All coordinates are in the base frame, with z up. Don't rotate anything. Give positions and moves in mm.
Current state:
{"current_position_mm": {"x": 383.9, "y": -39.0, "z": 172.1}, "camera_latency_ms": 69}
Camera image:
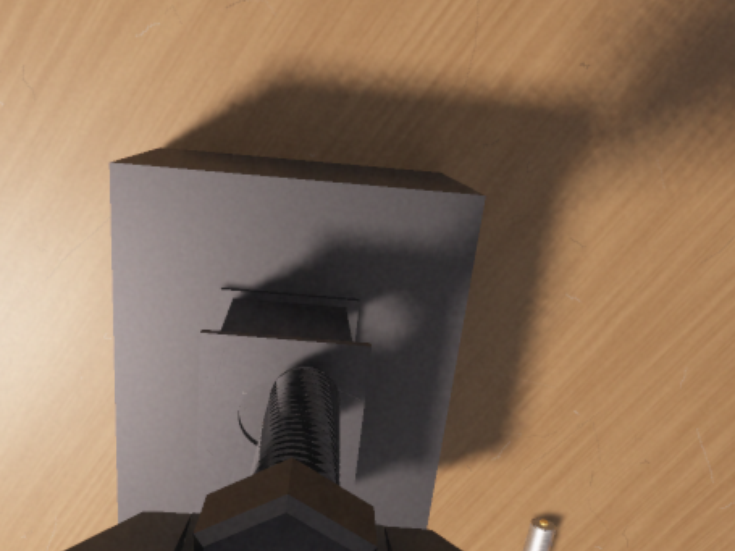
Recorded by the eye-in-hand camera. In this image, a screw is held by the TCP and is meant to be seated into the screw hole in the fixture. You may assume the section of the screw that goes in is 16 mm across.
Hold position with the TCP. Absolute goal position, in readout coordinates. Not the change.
{"x": 383.9, "y": -39.0, "z": 172.1}
